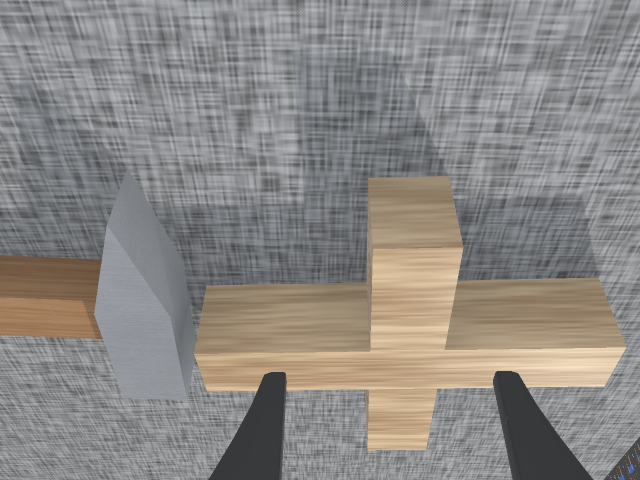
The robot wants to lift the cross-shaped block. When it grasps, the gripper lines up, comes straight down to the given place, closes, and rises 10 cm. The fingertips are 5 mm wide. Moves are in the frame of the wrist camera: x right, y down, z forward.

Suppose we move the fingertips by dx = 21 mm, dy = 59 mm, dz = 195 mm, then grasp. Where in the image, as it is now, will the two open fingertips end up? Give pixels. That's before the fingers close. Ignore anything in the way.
(348, 406) and (427, 406)

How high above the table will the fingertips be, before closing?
12 mm

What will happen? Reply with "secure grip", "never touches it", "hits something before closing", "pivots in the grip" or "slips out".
secure grip

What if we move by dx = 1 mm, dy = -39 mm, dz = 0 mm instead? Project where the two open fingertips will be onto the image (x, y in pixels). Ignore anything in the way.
(293, 173) and (501, 170)

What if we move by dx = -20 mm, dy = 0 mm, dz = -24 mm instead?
(151, 412) and (411, 411)

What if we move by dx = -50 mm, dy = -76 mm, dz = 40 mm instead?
(104, 50) and (257, 47)

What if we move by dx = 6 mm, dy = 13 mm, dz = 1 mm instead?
(318, 441) and (524, 441)

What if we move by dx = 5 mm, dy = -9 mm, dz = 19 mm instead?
(313, 316) and (491, 315)

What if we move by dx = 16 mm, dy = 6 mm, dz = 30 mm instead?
(358, 374) and (524, 374)

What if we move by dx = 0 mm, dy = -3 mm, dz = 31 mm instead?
(293, 334) and (457, 333)

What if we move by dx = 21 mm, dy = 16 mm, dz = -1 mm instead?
(392, 460) and (603, 460)
